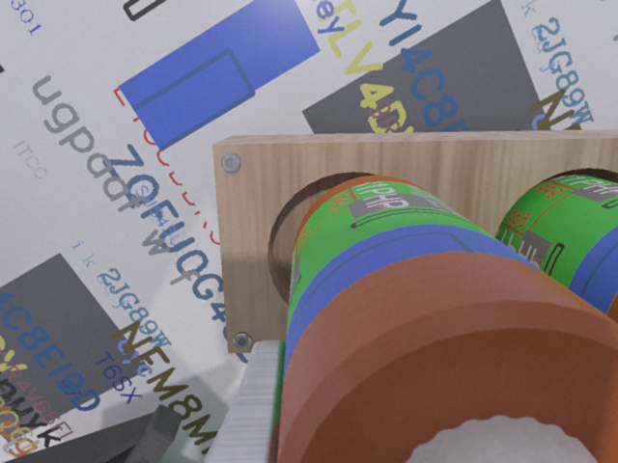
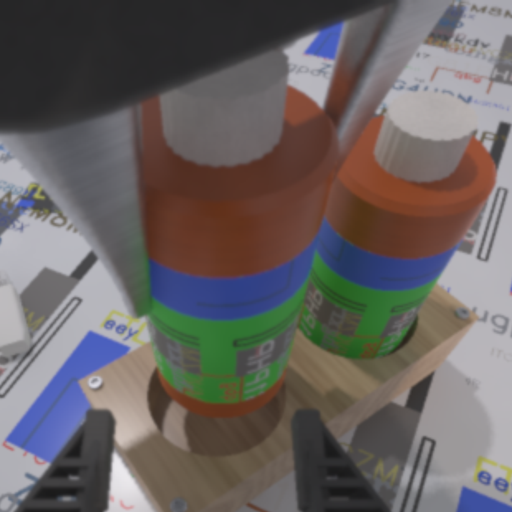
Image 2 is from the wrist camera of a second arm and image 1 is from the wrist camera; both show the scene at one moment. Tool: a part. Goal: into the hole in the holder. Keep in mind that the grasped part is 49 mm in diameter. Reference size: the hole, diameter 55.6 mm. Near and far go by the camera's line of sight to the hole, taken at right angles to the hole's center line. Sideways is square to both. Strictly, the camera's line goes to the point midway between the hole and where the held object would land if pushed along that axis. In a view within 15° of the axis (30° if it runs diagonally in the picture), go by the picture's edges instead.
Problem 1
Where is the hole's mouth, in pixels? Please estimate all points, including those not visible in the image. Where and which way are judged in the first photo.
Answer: (351, 255)
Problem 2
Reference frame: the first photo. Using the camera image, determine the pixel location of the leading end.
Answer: (373, 254)
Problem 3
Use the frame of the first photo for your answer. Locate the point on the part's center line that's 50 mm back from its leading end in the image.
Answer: (412, 337)
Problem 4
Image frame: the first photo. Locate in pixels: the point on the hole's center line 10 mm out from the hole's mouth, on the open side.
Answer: (355, 266)
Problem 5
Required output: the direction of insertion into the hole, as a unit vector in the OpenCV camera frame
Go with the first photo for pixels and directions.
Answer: [-0.02, -0.28, 0.96]
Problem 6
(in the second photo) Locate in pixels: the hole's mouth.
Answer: (216, 391)
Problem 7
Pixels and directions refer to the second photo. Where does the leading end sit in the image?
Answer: (221, 363)
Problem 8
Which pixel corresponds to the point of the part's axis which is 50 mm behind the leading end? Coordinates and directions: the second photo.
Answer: (222, 265)
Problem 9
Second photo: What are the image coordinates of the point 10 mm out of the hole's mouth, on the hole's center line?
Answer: (216, 378)
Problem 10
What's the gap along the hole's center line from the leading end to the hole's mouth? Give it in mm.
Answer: 10.3 mm
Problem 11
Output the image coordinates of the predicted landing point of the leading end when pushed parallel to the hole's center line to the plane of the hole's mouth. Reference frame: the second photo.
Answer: (221, 378)
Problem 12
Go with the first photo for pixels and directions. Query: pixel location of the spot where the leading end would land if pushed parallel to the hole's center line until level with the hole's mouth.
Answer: (368, 243)
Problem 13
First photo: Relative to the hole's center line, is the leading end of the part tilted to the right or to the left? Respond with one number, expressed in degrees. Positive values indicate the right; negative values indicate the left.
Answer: 0.1
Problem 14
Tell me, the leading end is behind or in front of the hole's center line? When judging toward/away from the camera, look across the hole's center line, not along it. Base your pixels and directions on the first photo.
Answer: In front
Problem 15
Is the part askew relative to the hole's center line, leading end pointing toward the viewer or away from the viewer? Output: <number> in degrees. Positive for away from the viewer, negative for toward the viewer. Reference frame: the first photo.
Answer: 0.4
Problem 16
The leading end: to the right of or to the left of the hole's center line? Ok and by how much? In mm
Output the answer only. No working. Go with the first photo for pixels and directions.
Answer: Right, 6.5 mm
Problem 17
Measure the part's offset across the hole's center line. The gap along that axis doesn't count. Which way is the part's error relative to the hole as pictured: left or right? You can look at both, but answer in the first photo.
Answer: Right
